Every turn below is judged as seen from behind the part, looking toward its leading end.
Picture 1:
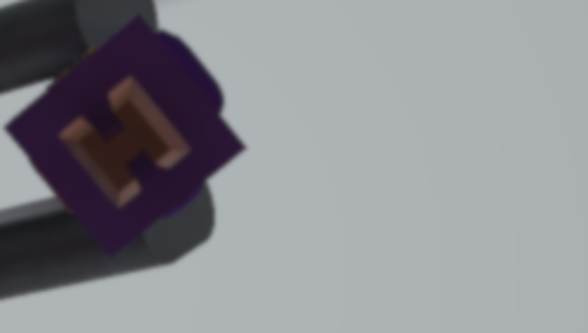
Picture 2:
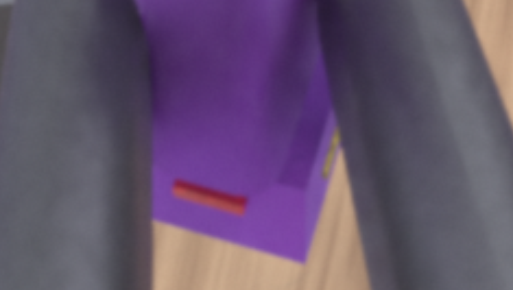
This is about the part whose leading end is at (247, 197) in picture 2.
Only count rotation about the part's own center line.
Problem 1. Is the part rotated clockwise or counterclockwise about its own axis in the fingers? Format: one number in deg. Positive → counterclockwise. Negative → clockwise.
-22
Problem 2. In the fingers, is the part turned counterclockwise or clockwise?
Clockwise
